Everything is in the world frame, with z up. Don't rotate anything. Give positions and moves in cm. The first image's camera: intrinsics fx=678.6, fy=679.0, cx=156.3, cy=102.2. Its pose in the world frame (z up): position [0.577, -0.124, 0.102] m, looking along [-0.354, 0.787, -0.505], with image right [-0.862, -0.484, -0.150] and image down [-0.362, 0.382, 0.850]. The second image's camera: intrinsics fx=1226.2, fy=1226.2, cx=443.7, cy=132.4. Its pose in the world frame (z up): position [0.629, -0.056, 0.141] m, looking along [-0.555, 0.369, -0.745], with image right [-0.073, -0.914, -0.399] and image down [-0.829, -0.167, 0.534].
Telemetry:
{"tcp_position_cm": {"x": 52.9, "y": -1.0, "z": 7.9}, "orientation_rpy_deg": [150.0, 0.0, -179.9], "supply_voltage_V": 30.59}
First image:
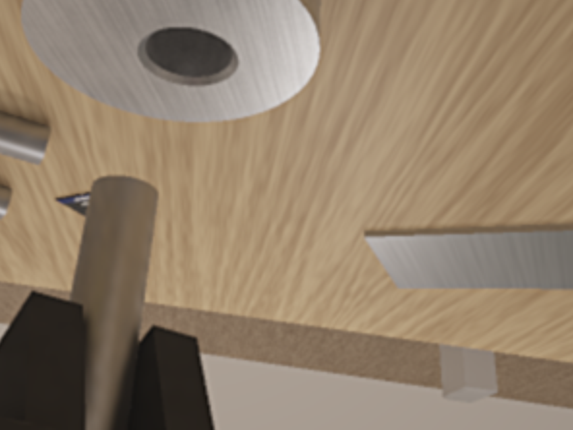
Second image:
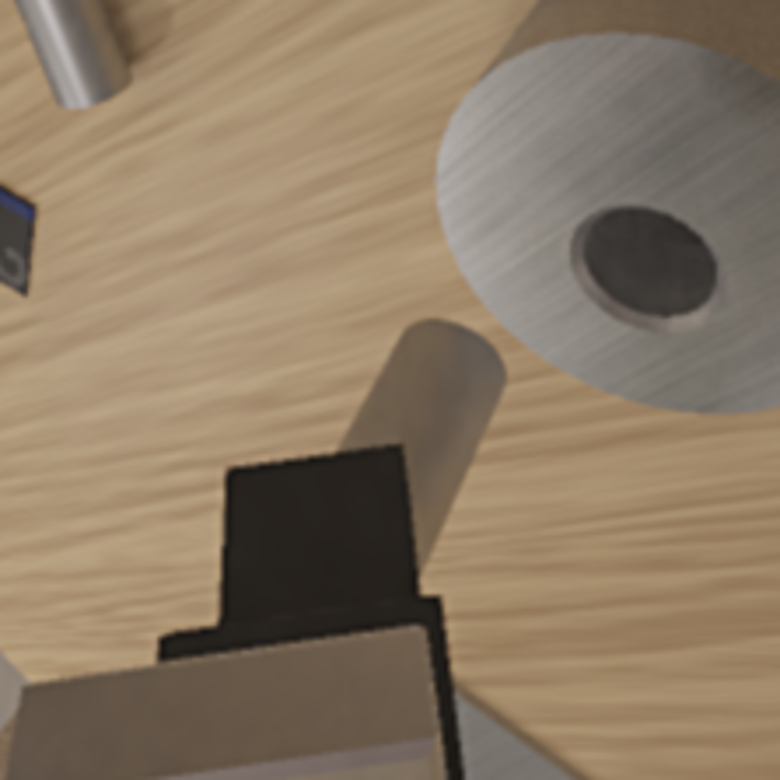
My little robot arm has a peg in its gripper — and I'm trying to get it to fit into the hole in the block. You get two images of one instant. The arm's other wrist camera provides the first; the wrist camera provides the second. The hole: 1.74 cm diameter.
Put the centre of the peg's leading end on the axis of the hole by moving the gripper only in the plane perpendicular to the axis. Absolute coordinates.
{"x": 52.8, "y": -2.6, "z": 7.9}
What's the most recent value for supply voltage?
30.59 V
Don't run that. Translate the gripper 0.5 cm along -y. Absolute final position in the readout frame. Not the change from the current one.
{"x": 52.9, "y": -1.5, "z": 7.9}
